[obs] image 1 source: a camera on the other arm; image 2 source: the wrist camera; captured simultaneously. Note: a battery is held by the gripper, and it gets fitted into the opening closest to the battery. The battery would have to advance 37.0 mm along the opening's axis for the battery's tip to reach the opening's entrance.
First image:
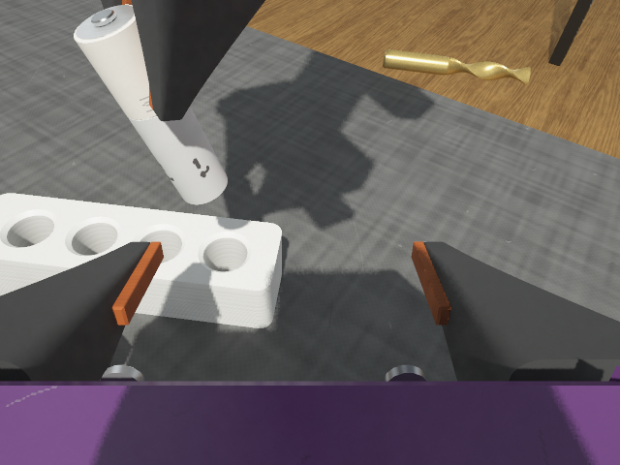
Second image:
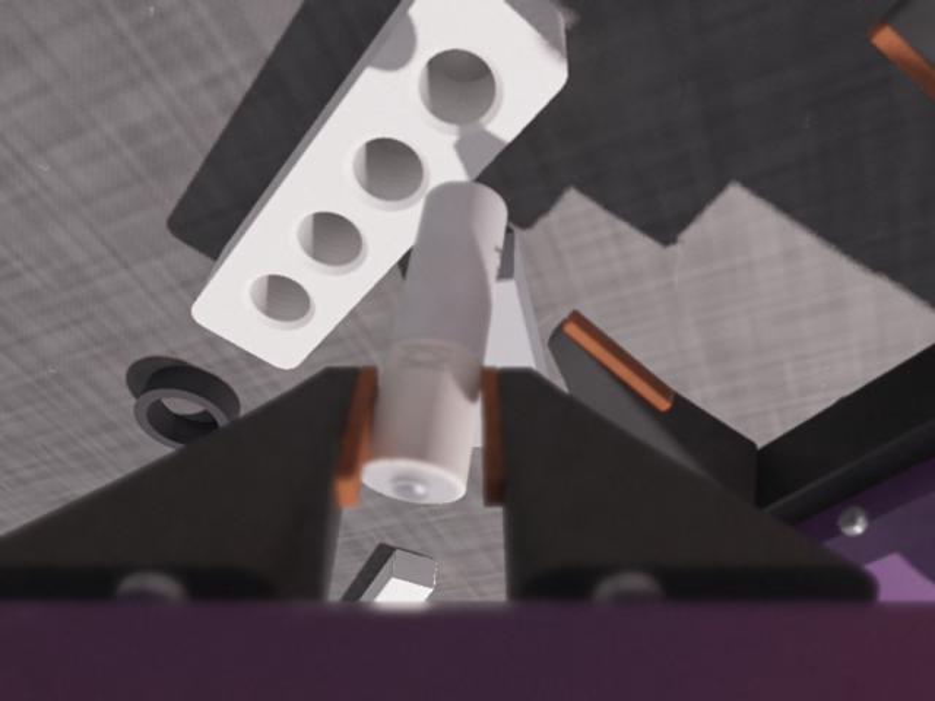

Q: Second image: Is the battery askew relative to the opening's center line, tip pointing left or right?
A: right

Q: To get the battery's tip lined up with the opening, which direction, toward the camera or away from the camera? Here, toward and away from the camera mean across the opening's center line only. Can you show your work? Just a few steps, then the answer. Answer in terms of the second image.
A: The second image: tip at [465, 209], opening at [456, 91]
The first image: tip at [205, 186], opening at [224, 251]
Let g be the gap along the axis, d the offset away from the second image's camera, and s the offset to the right in the second image
s ≈ 4.9 mm
In the second image it looks 18.1 mm out along the axis: 0.41 g + 0.91 d - 0.04 s = 18.1
In the first image it looks 19.6 mm out along the axis: 0.64 g - 0.13 d - 0.76 s = 19.6
Solving: g = 37.1 mm, d = 3.4 mm
Answer: toward

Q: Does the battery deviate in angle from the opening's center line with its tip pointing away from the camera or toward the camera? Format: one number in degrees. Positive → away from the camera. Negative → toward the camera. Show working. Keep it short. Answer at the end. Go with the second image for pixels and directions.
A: Tip at [465, 209]
50 mm back along its center line: [412, 485]
If it were straight, that would be at [436, 434]
The difference has a component of 65.9 px away from the camera
At about 4.89 px/mm, that's 65.9 / 4.89 = 13.5 mm
Its rear end leans asin(13.5 / 50) = 16° that way, so its tip points toward the camera
Answer: -16
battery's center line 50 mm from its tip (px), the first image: [105, 21]
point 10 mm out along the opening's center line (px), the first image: [222, 233]
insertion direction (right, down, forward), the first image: [-0.05, 0.67, 0.74]
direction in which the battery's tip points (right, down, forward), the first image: [0.22, 0.59, 0.78]
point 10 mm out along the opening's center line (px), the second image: [452, 113]
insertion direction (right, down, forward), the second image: [0.07, -0.68, 0.73]
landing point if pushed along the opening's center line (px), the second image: [477, 112]
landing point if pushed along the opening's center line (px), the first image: [219, 264]

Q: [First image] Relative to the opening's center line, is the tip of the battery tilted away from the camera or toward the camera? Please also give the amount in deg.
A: 0 deg
